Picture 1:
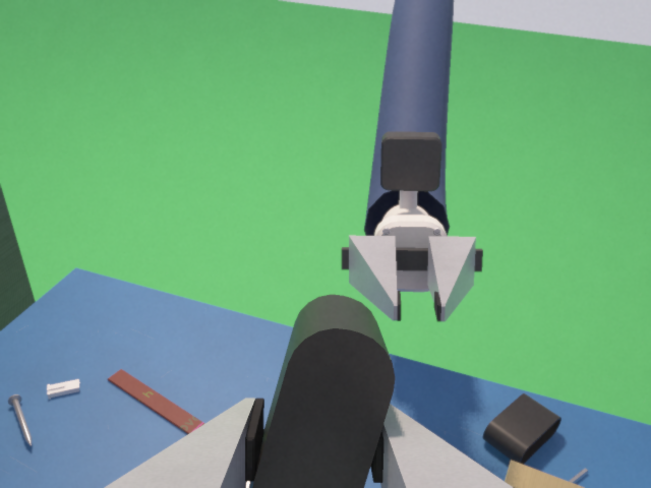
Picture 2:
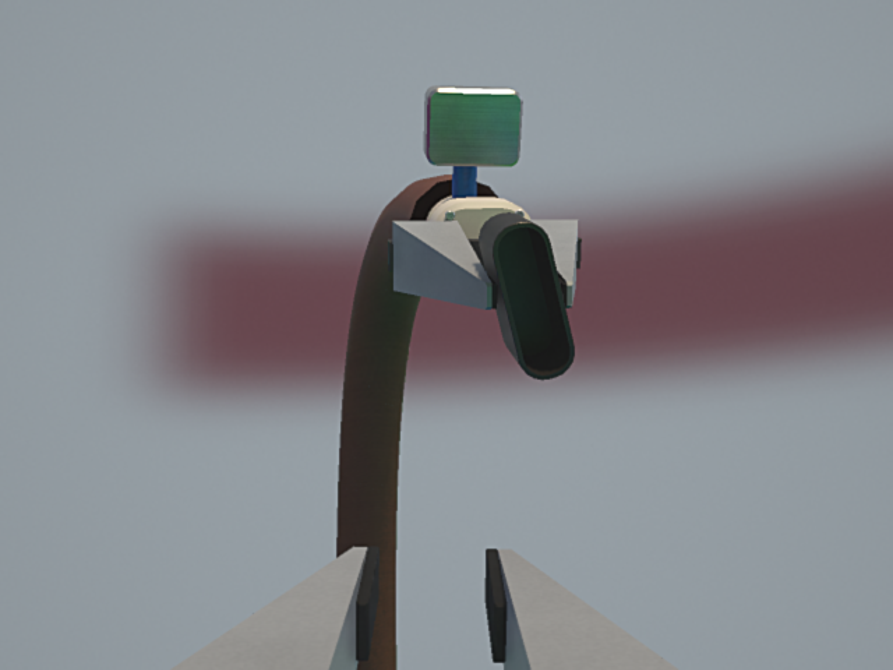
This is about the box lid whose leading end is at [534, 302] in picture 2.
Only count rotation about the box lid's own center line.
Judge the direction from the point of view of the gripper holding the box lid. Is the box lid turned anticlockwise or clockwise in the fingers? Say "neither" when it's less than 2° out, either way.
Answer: Clockwise
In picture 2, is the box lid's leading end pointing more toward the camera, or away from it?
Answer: Toward
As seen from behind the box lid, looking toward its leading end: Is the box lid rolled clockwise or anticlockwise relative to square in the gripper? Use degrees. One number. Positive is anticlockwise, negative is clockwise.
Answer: -15
